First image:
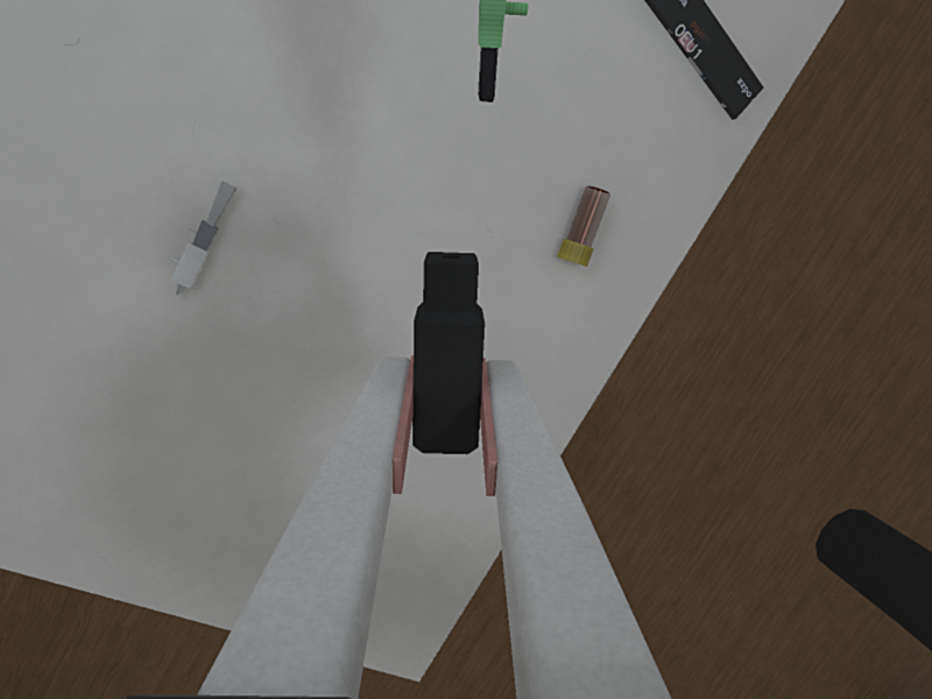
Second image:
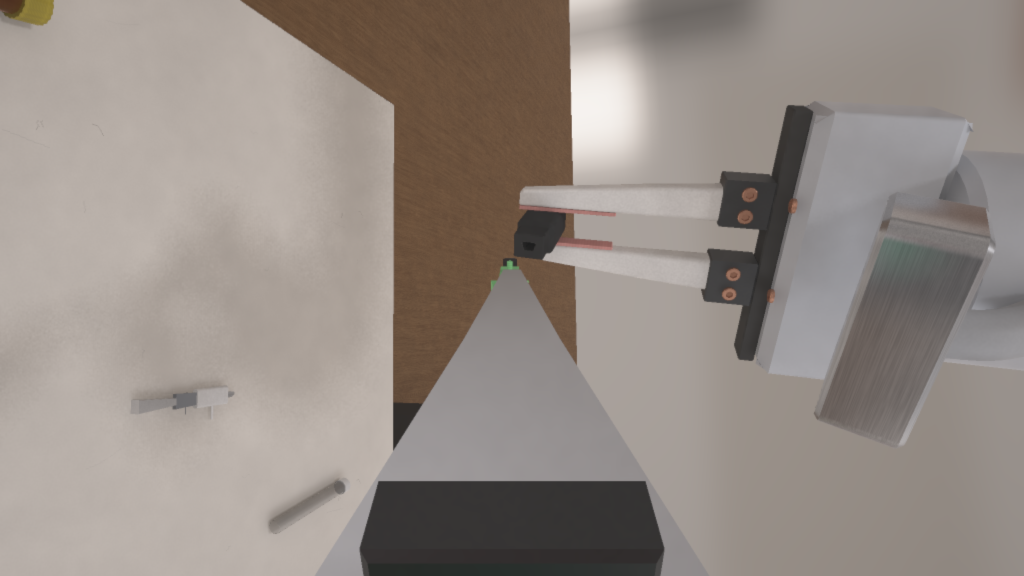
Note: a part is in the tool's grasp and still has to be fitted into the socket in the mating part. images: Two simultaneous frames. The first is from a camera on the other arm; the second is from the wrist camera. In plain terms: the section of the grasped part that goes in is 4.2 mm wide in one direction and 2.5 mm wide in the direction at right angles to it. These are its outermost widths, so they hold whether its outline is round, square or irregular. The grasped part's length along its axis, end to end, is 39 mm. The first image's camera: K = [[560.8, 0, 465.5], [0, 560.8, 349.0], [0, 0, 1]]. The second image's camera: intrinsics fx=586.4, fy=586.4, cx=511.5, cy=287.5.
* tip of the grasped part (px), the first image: (485, 100)
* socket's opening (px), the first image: (451, 256)
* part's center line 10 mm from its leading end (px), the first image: (490, 27)
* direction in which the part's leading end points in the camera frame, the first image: [-0.05, 0.83, 0.55]
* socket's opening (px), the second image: (528, 246)
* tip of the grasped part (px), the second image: (509, 261)
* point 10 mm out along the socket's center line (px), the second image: (521, 257)
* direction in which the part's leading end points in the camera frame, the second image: [0.00, -0.43, 0.90]
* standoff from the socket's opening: 2.5 cm
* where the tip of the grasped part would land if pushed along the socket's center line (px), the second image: (529, 234)
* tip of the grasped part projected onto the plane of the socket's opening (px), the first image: (478, 257)
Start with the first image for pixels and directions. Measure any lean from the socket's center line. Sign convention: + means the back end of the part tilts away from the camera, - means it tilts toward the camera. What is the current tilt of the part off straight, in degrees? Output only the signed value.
-15
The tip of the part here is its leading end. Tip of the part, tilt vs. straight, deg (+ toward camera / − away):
-15°
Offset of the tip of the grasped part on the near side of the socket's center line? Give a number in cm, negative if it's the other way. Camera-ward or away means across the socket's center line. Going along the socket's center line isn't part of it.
0.0
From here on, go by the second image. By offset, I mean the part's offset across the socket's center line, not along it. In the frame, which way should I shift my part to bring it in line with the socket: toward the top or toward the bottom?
bottom
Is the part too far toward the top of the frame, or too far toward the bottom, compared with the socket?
Too far toward the top
